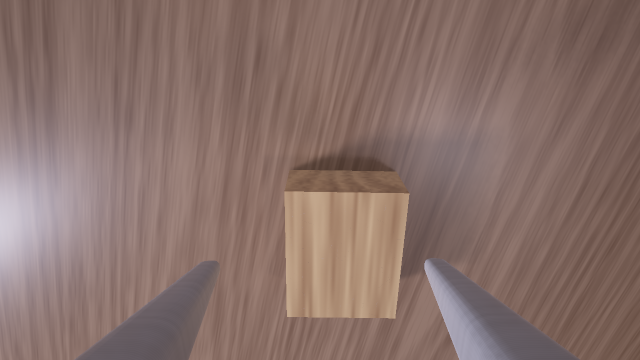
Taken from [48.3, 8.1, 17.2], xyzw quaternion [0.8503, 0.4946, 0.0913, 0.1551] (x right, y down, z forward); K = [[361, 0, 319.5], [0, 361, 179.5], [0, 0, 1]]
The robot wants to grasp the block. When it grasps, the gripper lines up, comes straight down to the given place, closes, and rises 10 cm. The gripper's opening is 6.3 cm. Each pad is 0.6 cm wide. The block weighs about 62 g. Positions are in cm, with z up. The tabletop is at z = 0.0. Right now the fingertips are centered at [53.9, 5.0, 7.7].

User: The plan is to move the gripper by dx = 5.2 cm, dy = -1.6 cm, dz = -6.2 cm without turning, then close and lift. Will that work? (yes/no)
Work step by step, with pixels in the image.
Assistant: Open fingertips: [282, 284] and [403, 283]
Their height above the table: 1.5 cm
Way in: clear.
The fingers overlap it by 1.3 cm from their tips.
Width at the pads: 5.3 cm
Once gripped, the pads press on it head-on.
Weight: about 62 g
Center of mass: [342, 243], 2.4 cm horizontally from the middle of where it's gripped
The pads can hold that.
Answer: yes
